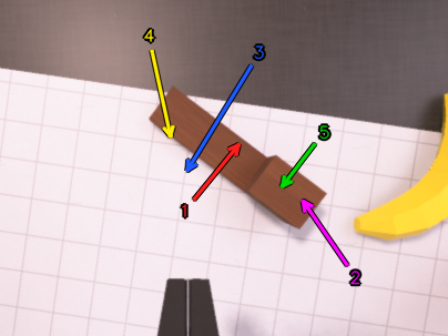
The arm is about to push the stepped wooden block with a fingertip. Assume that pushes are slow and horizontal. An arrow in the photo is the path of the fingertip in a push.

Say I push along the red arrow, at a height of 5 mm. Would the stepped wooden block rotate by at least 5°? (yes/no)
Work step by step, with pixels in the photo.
The push goes from (194, 199) to (238, 145).
In the photo, it goes mostly up.
The center of mass is at (251, 170).
The push's line passes left of the center of mass.
Pushing up, left of the center of mass, turns it clockwise.
Answer: yes
